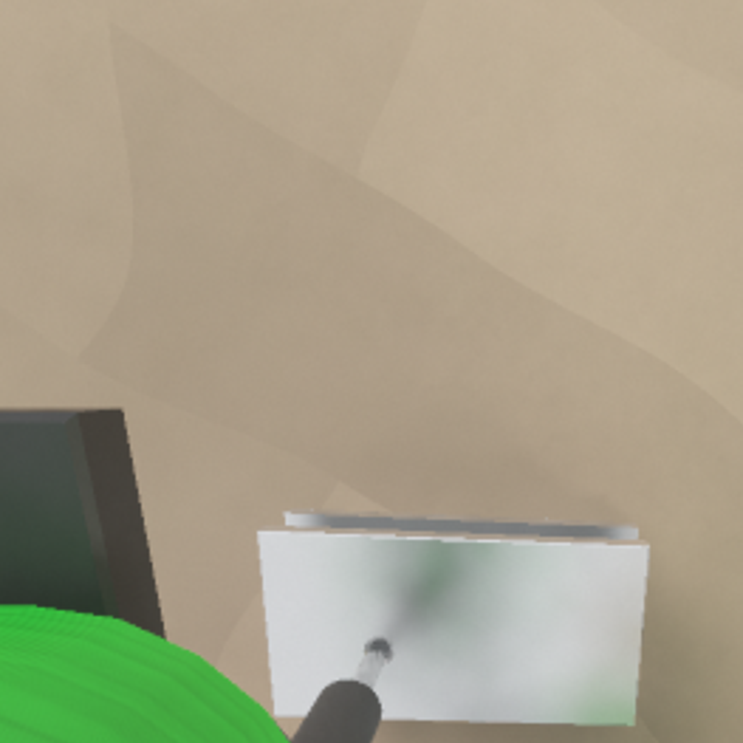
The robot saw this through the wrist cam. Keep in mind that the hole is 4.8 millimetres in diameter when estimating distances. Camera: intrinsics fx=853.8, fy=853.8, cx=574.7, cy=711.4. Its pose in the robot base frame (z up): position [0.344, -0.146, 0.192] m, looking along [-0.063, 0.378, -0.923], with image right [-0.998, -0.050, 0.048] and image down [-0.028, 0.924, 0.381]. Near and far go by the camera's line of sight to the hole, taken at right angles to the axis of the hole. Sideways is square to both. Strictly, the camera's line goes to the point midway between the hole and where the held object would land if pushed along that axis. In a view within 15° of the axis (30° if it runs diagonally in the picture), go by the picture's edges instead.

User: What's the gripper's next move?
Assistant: It's lined up and straight, so push it straight in.

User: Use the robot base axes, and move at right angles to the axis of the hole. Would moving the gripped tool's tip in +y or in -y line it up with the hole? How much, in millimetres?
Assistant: 0.0 mm

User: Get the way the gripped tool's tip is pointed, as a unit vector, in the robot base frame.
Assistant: [0.00, 0.00, -1.00]

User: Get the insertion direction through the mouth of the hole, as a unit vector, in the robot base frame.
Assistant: [0.00, 0.00, -1.00]

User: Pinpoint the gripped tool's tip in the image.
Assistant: [378, 651]

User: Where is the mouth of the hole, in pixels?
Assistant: [379, 651]

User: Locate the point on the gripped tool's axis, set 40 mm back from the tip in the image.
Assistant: [340, 726]

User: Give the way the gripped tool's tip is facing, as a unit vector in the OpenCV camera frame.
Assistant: [-0.05, -0.38, 0.92]

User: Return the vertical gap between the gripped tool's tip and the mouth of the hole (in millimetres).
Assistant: 0.2 mm

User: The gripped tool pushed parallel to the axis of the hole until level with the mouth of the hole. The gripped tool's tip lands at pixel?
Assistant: [378, 651]
